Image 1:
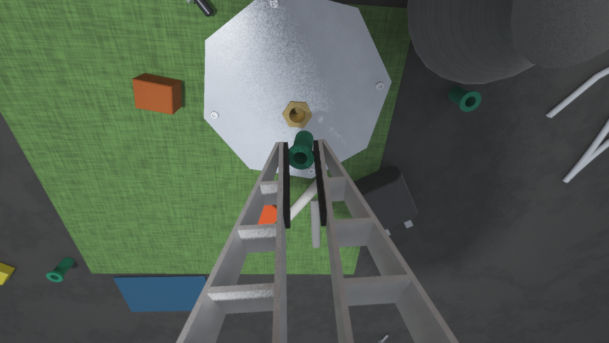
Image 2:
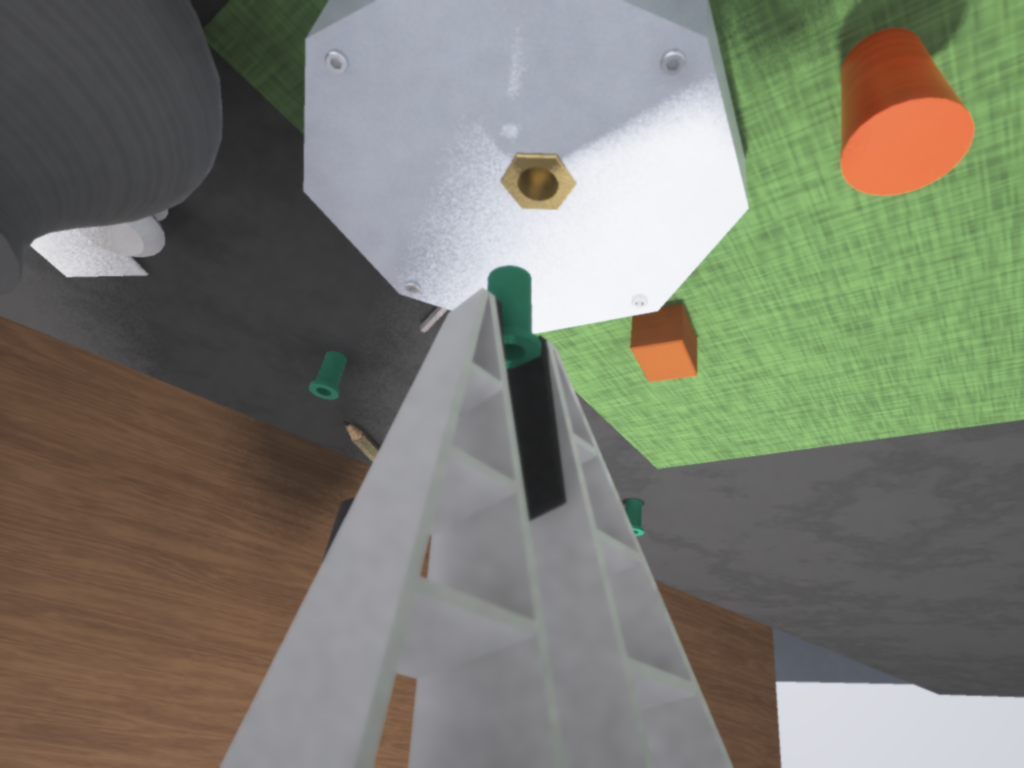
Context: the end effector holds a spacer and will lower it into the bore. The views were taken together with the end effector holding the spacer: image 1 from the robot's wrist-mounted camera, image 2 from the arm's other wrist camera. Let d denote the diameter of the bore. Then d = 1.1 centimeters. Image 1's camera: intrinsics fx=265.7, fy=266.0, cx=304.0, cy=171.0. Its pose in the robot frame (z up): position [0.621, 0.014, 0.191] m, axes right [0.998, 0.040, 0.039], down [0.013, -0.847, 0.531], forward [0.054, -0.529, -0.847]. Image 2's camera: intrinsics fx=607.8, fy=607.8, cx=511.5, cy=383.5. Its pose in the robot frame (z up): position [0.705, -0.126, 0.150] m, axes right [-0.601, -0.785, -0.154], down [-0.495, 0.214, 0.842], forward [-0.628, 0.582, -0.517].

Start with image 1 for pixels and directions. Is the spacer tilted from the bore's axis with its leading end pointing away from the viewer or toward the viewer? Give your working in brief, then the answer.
Leading end at (304, 138)
10 mm back along its center line: (302, 148)
If it were straight, that would be at (305, 146)
The difference has a component of 1.1 px away from the viewer
At about 1.72 px/mm, that's 1.1 / 1.72 = 0.6 mm
Its tail end leans asin(0.6 / 10) = 3° that way, so its leading end points toward the viewer
=> Toward

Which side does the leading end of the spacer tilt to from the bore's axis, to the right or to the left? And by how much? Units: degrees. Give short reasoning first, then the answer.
Leading end at (304, 138)
10 mm back along its center line: (302, 148)
If it were straight, that would be at (305, 146)
The difference has a component of 2.8 px to the left
At about 1.92 px/mm, that's 2.8 / 1.92 = 1.5 mm
Its tail end leans asin(1.5 / 10) = 9° that way, so its leading end points to the right
=> Right, 9 deg

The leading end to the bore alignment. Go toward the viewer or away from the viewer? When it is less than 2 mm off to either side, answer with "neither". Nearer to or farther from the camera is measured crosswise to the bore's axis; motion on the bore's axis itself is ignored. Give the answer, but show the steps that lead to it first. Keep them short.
Image 1: leading end at (304, 138), bore at (297, 115)
Image 2: leading end at (509, 279), bore at (537, 184)
Let g be the gap along the axis, d the offset away from image 1's camera, and s the offset to the right in image 1
s ≈ 3.3 mm
In image 1 it looks 12.9 mm out along the axis: 0.34 g + 0.94 d - 0.02 s = 12.9
In image 2 it looks 21.6 mm out along the axis: 0.65 g - 0.58 d - 0.49 s = 21.6
Solving: g = 36.3 mm, d = 0.7 mm
=> neither

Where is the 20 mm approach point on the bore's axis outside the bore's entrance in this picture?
(297, 126)

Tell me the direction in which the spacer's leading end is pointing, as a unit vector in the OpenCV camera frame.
[0.10, -0.59, 0.80]

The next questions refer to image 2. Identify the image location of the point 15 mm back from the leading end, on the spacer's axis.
(509, 334)

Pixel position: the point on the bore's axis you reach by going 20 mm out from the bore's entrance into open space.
(527, 238)

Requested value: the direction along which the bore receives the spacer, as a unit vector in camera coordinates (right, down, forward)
[0.15, -0.84, 0.52]

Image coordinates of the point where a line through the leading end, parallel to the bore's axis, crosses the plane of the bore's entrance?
(531, 175)

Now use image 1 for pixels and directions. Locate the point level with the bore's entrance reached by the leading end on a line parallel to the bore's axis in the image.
(302, 115)

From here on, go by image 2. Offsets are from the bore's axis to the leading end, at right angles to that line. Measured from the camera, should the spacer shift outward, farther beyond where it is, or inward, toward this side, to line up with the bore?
Outward

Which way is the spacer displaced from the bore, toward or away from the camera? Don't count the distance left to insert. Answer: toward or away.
toward
